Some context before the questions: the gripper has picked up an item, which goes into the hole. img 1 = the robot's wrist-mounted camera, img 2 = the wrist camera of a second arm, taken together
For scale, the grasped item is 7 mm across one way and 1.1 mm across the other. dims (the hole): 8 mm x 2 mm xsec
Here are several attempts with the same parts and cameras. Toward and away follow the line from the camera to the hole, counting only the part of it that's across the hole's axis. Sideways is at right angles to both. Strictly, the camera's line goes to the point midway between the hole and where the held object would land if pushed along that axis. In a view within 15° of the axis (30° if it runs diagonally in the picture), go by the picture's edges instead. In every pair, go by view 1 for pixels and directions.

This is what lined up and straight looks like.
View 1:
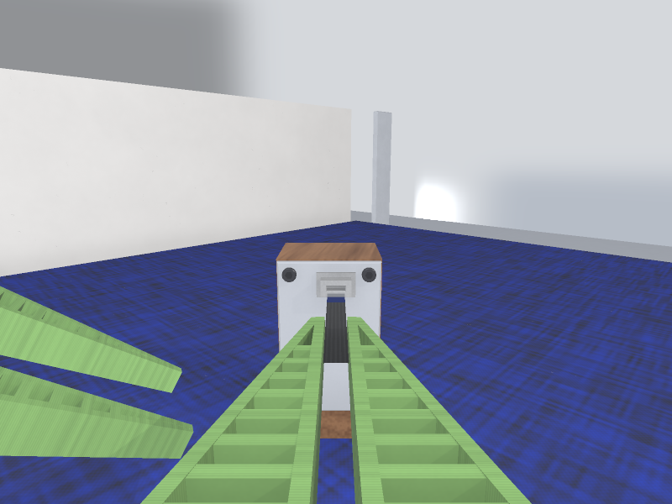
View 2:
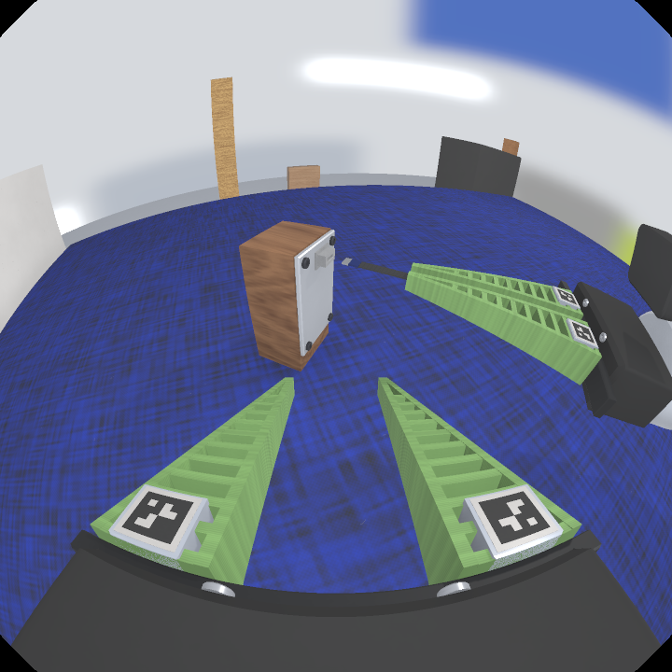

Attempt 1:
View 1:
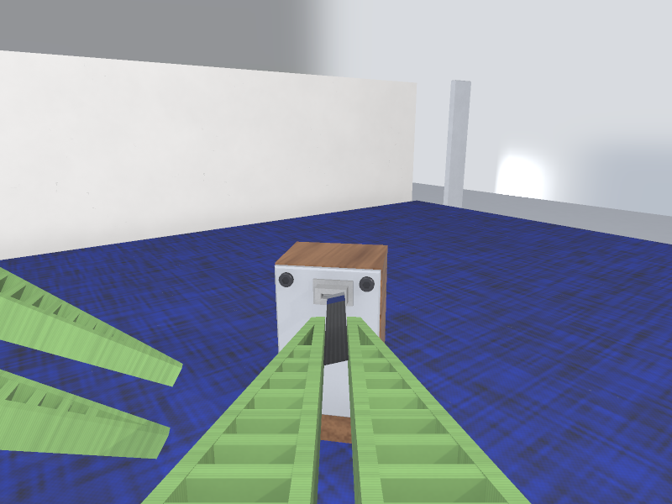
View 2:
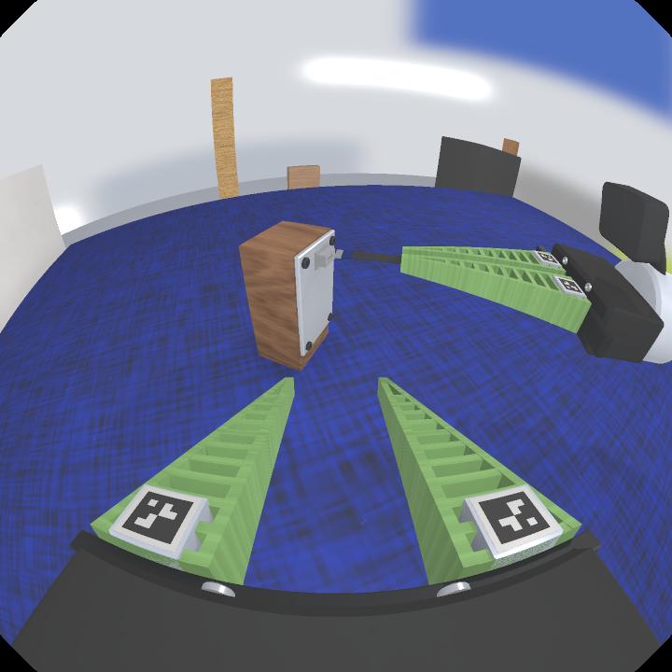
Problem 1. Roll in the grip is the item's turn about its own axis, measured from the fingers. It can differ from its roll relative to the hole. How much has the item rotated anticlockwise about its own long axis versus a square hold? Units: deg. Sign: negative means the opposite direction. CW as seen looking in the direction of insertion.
13
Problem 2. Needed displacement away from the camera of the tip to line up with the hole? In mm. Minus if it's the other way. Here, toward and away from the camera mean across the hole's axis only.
2.9
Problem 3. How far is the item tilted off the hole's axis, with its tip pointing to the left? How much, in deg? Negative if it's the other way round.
8

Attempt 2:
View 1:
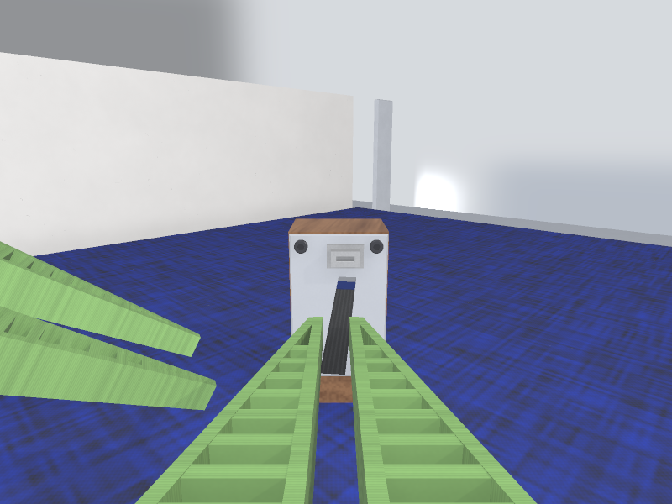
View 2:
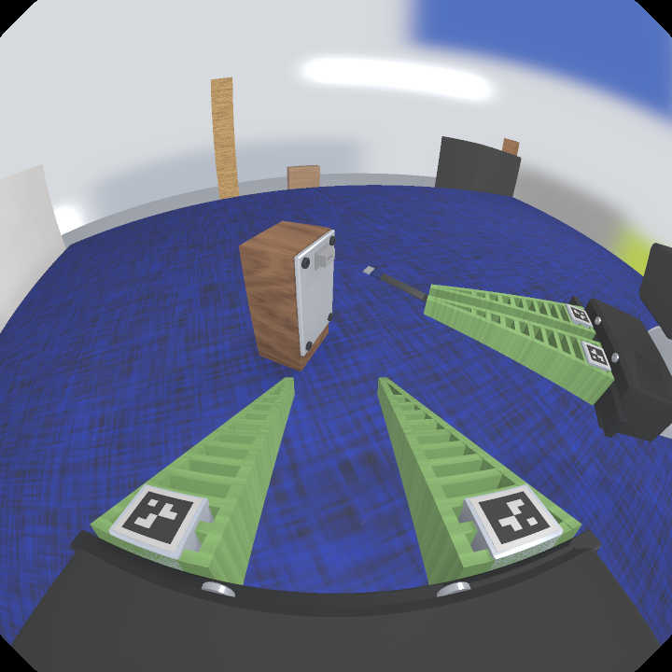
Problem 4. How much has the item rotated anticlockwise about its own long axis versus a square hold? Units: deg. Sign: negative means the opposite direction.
0
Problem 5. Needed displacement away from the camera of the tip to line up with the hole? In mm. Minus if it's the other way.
-2.0
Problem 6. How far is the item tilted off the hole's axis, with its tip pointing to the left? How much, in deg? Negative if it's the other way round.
-6

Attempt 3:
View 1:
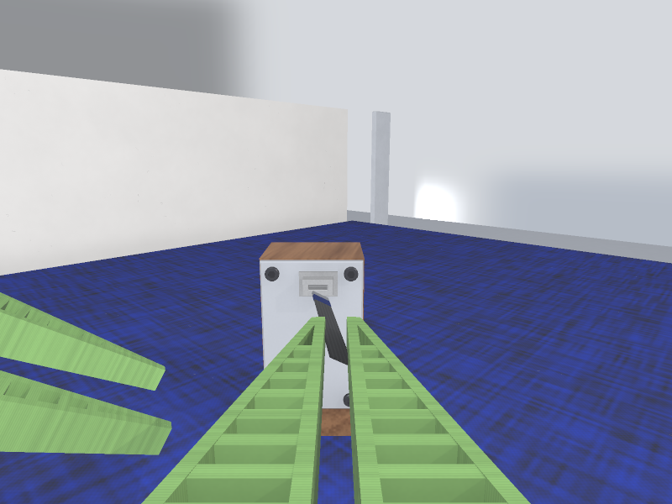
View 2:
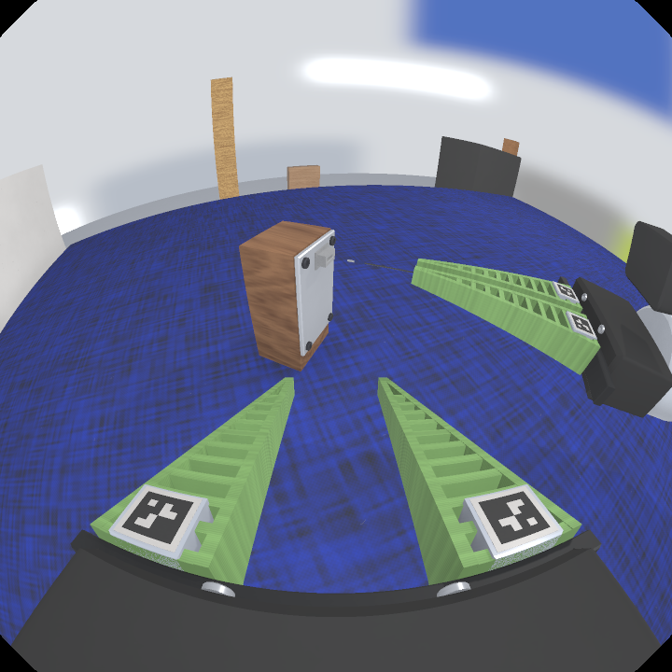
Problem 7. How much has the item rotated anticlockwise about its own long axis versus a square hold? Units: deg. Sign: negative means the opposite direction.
-28
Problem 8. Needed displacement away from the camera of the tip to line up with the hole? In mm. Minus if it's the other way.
0.3
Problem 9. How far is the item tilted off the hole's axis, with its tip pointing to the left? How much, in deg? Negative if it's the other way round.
8

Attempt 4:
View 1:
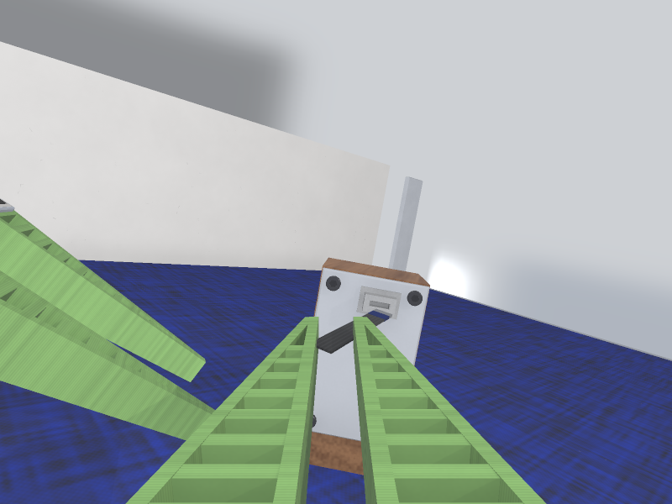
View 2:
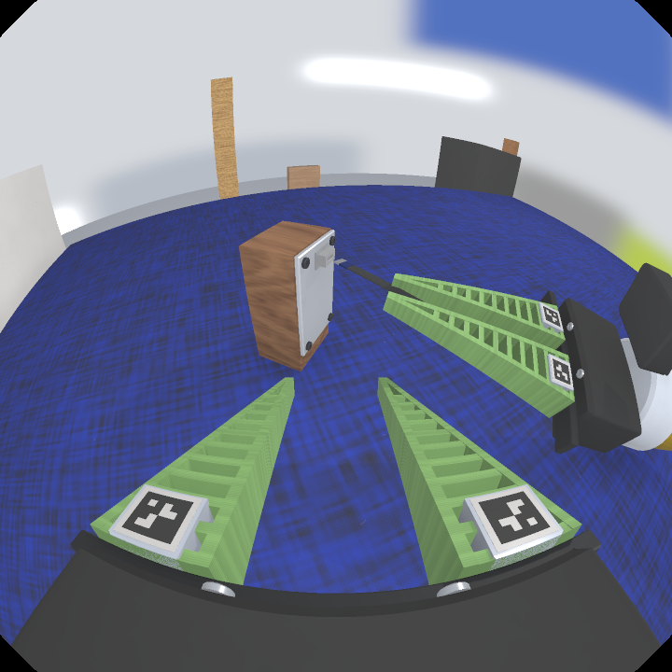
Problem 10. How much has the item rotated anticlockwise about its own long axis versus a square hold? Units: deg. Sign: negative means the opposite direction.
-15
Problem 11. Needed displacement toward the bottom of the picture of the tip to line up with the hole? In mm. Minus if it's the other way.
-2.1
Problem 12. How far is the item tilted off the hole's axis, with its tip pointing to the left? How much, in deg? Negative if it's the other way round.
-21

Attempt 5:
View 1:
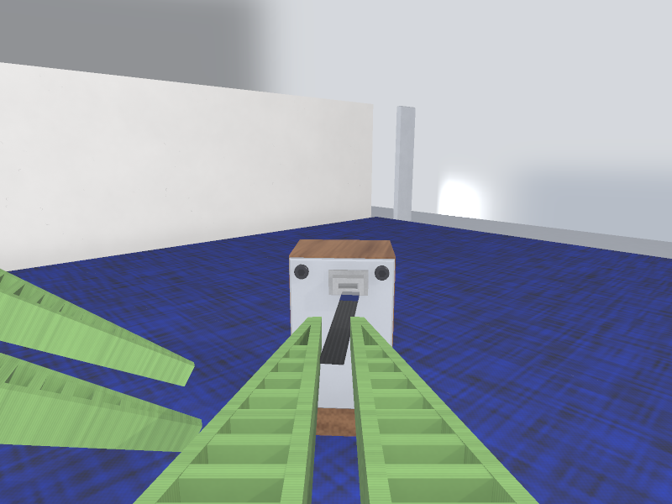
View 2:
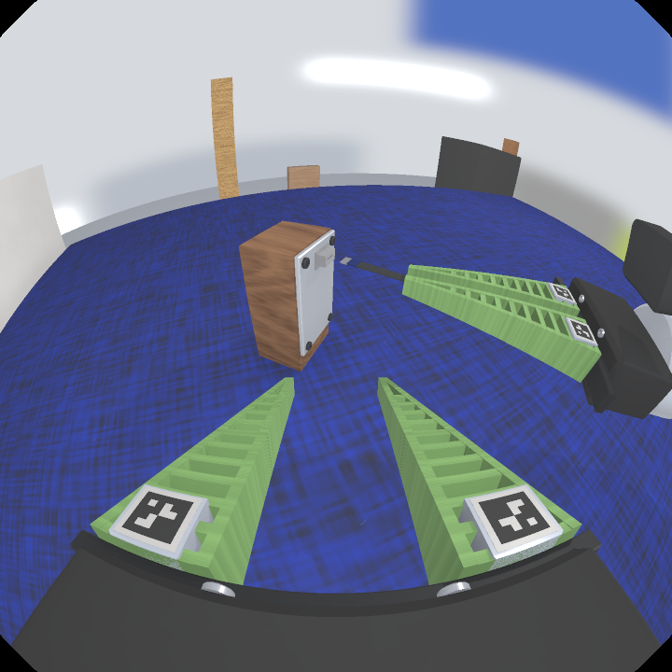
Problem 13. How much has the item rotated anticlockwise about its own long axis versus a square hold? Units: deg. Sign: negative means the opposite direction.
0
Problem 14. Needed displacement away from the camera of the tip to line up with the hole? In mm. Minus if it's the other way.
-0.2
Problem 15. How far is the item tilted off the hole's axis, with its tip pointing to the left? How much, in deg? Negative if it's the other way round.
-4
